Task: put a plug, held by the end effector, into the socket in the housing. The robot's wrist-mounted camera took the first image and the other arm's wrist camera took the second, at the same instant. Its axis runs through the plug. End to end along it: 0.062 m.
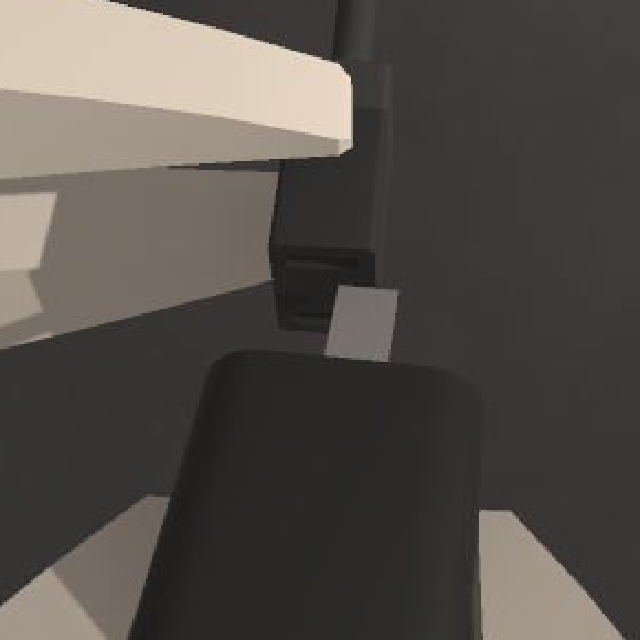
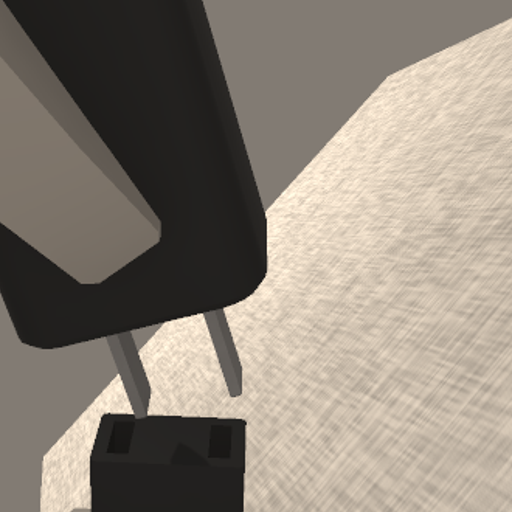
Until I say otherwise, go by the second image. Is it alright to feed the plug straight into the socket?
No. Swing the plug's back end 18° right, pivoting on its leading end. Shift the plug 2.5 mm left and 4.8 mm toward the camera. Then slide it straight in.
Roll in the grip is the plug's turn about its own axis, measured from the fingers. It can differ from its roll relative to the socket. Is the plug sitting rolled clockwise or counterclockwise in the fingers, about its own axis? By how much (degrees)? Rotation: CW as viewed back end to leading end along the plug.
Clockwise, 1°
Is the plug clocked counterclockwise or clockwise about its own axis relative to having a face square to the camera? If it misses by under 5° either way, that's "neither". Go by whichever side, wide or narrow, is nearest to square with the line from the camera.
Clockwise
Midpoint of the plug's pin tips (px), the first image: x=367, y=333
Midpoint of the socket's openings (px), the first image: x=324, y=292
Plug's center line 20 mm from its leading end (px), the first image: x=341, y=480
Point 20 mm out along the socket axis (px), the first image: x=304, y=468
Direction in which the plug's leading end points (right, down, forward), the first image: [0.11, -0.55, 0.83]
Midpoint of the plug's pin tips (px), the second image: x=190, y=395
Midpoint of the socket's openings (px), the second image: x=170, y=439
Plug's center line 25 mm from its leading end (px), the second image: x=132, y=226
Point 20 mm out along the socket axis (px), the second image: x=172, y=295
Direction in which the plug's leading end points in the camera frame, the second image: [0.27, 0.90, 0.33]
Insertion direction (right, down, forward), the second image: [-0.03, 0.95, 0.31]
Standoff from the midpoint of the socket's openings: 3.5 mm
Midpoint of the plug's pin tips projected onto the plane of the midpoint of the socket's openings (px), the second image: x=190, y=419
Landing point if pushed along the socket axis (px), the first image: x=370, y=304
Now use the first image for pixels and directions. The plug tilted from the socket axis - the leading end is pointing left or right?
Right
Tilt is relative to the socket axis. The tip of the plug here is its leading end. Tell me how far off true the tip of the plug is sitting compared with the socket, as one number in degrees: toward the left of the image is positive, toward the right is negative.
-4°
